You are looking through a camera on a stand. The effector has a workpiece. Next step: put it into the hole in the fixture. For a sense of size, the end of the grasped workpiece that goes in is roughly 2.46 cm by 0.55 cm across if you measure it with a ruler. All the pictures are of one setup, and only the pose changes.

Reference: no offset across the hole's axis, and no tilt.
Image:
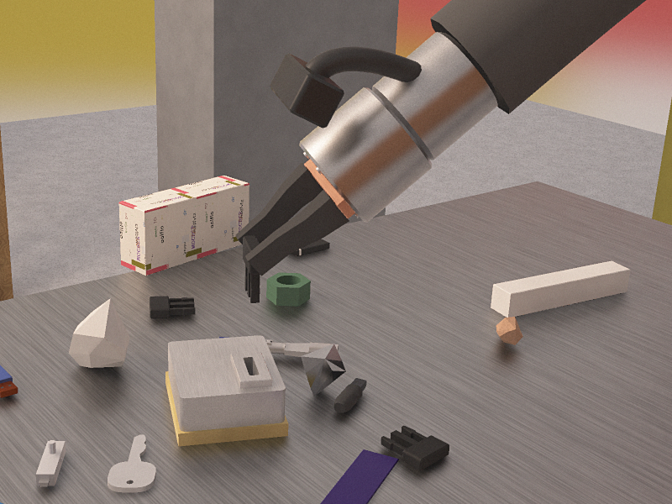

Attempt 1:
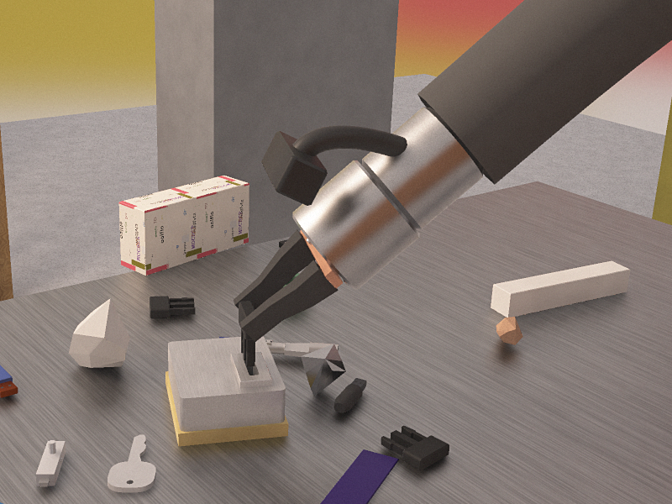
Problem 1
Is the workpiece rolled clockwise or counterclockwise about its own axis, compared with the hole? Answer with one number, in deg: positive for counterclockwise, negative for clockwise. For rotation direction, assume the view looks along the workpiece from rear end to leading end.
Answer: 1

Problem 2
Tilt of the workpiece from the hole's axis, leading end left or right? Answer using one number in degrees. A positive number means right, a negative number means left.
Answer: 0

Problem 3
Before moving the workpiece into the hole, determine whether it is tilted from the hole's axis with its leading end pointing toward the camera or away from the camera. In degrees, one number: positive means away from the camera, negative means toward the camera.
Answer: 0

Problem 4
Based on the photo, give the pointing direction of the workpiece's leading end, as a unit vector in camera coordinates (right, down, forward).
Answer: [-0.04, 0.93, 0.36]

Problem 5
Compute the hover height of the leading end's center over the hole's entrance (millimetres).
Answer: 0.2
